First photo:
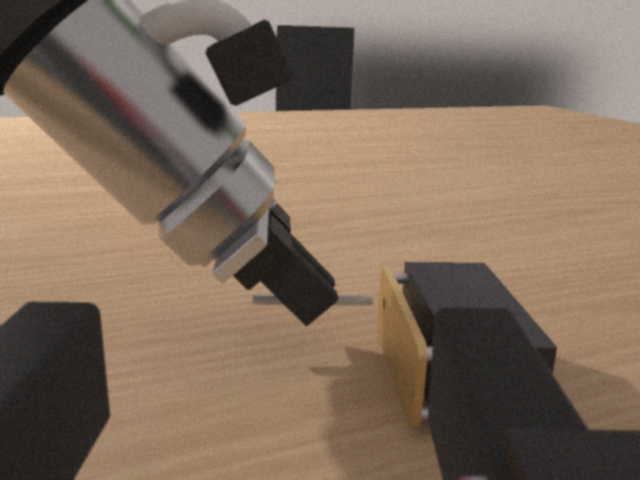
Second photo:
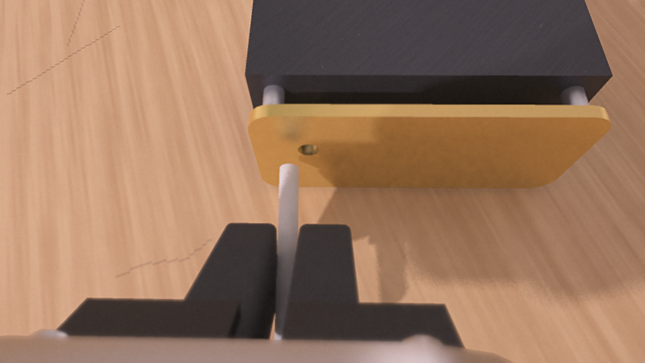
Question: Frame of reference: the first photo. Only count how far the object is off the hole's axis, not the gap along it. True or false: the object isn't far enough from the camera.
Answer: False

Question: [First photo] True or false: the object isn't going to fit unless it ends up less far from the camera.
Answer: True

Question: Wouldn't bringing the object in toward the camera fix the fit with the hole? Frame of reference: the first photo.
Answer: Yes

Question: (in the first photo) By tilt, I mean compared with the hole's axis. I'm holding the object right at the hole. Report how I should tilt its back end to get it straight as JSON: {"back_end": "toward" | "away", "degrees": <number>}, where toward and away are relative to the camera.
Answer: {"back_end": "away", "degrees": 2}

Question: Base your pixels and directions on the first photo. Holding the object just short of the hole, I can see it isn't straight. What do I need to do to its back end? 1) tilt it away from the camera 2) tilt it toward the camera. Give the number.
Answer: 1

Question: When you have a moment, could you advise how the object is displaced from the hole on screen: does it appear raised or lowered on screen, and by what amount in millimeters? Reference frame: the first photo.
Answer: Raised, 1.3 mm

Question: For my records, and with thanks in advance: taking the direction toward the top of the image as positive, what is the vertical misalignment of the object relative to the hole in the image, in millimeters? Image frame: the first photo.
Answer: +1.3 mm
